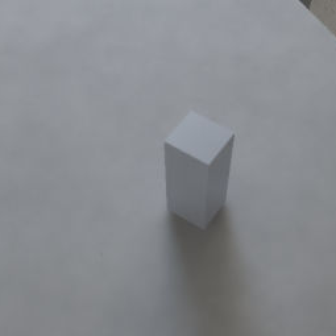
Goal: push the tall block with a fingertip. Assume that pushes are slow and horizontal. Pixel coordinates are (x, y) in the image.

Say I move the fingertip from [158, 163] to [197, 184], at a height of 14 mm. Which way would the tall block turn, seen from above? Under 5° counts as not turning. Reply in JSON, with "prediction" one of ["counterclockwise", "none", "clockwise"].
{"prediction": "clockwise"}
